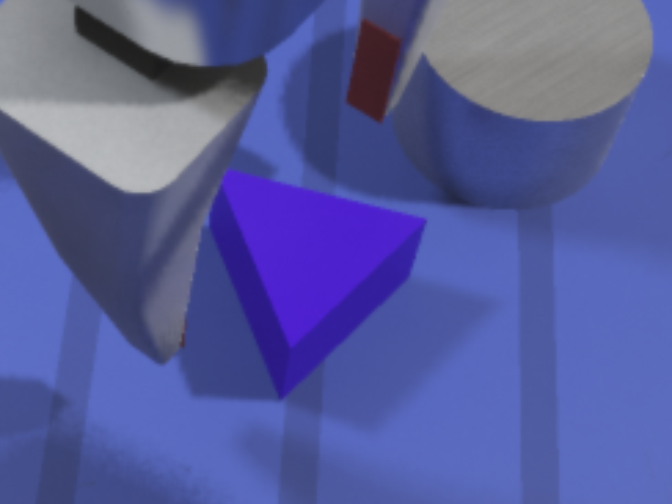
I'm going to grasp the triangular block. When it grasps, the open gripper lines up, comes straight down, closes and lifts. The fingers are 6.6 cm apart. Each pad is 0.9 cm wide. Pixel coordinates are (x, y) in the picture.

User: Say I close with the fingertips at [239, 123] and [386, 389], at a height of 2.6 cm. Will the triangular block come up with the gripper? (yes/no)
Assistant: no
